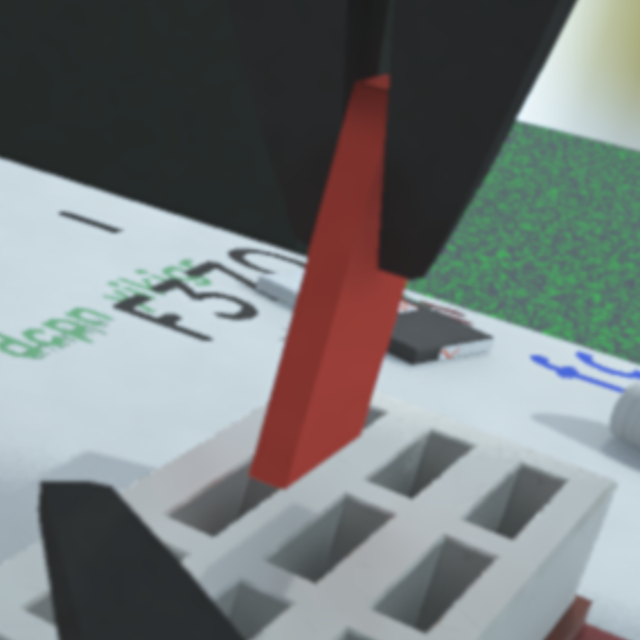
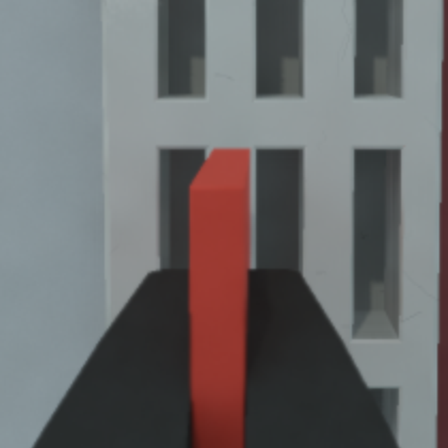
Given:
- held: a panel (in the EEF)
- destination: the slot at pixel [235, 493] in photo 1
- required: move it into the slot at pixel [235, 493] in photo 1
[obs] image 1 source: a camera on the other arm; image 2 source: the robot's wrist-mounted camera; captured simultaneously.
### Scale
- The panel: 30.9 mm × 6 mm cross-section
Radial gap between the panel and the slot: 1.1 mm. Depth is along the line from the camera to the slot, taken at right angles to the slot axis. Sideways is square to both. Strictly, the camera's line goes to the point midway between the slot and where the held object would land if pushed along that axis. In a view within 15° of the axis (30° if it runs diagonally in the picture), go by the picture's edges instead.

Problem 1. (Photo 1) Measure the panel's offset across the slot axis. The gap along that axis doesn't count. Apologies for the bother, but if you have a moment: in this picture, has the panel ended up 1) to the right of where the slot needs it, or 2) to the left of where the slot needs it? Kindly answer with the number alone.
1

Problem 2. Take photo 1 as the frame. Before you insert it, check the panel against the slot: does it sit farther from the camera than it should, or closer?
Closer

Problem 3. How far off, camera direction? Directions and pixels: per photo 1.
1 mm too close to the camera.

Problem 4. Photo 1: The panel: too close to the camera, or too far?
Too close
